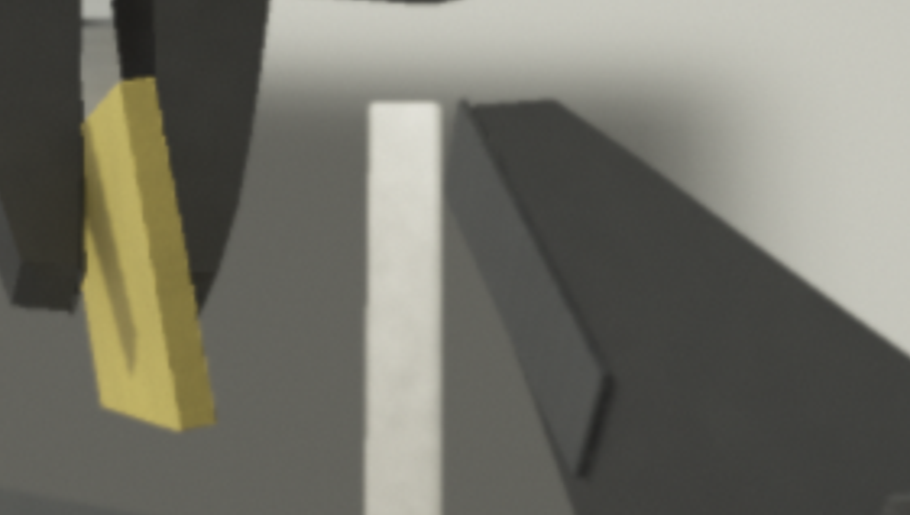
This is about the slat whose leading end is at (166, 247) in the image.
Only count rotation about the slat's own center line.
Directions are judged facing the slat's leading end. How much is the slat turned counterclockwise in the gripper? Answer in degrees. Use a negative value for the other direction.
13
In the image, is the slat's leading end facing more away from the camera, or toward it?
Toward
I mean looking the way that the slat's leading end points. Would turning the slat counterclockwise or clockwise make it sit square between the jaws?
Counterclockwise
